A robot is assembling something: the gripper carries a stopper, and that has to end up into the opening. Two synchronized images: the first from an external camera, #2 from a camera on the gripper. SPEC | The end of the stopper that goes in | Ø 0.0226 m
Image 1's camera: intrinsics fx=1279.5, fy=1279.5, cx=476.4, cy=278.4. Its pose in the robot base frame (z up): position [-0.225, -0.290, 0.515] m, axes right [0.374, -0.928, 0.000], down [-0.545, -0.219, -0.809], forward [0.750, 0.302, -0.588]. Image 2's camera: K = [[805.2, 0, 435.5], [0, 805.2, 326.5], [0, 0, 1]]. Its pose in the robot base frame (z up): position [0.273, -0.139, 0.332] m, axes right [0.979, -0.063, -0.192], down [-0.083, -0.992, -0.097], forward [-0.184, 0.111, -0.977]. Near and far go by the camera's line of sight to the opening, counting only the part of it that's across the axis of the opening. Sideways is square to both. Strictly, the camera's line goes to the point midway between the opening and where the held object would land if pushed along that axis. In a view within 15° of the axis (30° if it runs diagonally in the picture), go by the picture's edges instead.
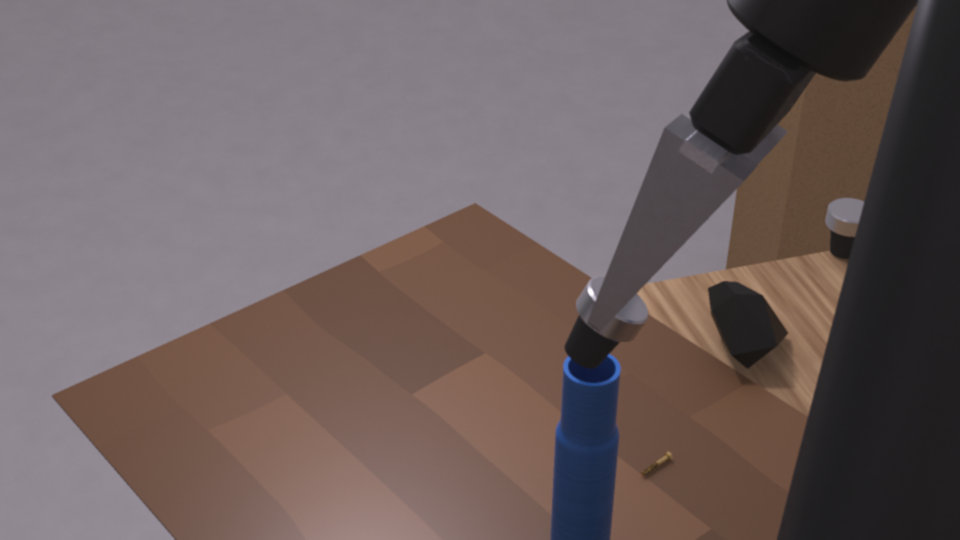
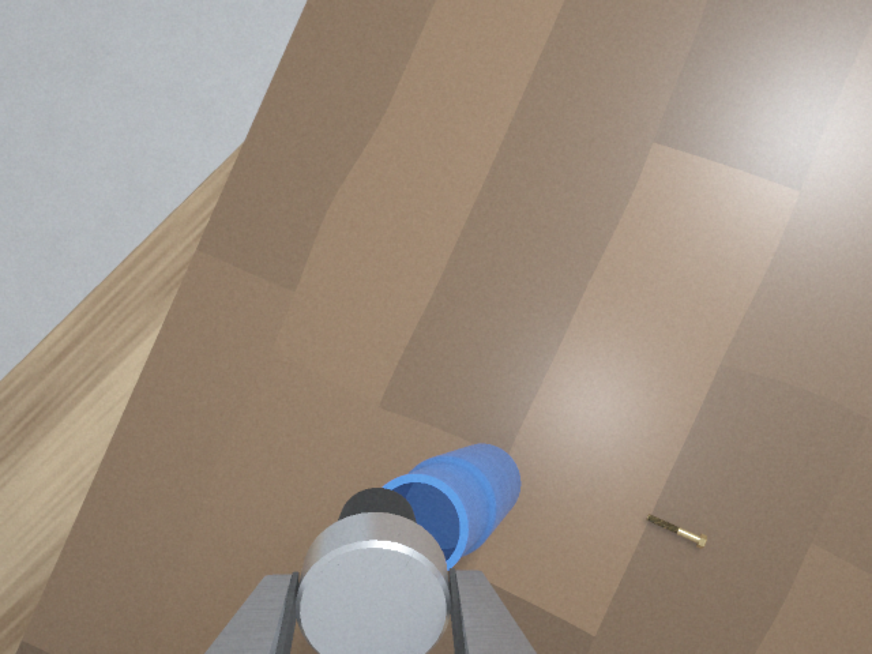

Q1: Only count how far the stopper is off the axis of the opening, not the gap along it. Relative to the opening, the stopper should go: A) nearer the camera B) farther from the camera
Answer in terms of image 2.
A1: A
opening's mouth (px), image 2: [416, 527]
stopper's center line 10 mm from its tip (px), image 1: [592, 339]
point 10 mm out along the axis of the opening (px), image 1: [593, 350]
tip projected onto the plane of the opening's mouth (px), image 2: [389, 514]
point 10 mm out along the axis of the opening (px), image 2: [407, 533]
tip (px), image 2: [377, 521]
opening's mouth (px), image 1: [591, 367]

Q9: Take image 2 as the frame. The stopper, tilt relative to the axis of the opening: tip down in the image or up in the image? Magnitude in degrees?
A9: up, 26°
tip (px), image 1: [581, 354]
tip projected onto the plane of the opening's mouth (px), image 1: [580, 374]
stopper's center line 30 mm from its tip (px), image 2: [374, 595]

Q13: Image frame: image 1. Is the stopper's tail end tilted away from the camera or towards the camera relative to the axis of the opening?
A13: away

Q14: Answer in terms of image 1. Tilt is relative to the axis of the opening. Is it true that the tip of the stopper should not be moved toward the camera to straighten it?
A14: Yes
